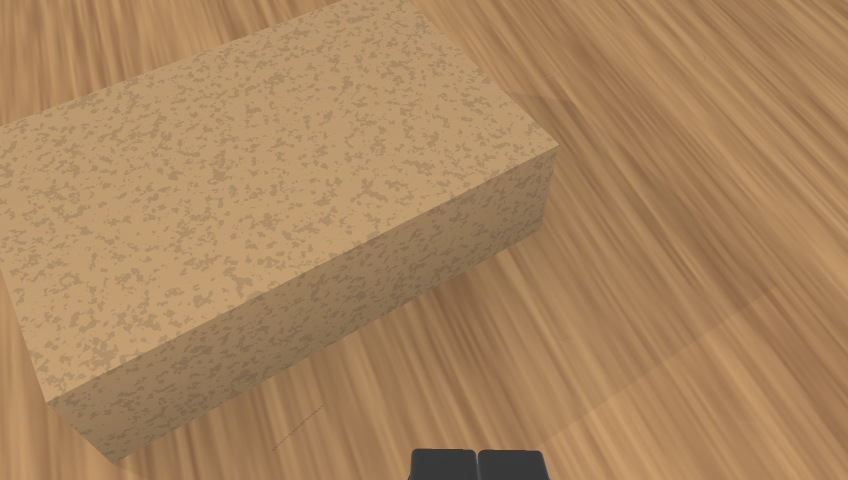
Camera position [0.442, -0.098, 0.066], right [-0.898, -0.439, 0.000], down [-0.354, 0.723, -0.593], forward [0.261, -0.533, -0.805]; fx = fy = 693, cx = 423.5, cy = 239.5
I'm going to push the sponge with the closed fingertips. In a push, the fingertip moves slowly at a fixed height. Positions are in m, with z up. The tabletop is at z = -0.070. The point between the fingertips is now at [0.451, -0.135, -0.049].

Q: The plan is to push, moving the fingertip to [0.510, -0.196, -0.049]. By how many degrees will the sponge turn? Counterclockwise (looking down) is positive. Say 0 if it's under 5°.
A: 28
